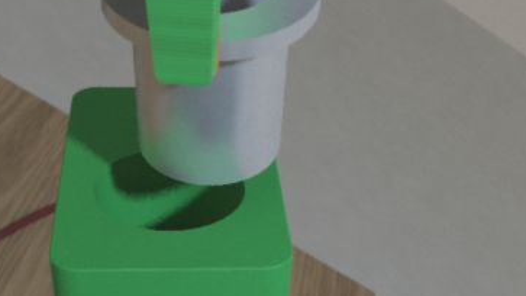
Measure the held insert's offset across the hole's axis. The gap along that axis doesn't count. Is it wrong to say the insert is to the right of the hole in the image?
No
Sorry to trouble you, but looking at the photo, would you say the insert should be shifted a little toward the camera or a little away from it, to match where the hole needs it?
toward
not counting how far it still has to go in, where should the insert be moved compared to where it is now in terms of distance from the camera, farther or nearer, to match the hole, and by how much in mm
nearer, 2 mm
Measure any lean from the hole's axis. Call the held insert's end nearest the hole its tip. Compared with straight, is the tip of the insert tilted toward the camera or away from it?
The tip is tilted 8° away from the camera.
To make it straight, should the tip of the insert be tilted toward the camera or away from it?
The tip should be tilted 8° toward the camera.
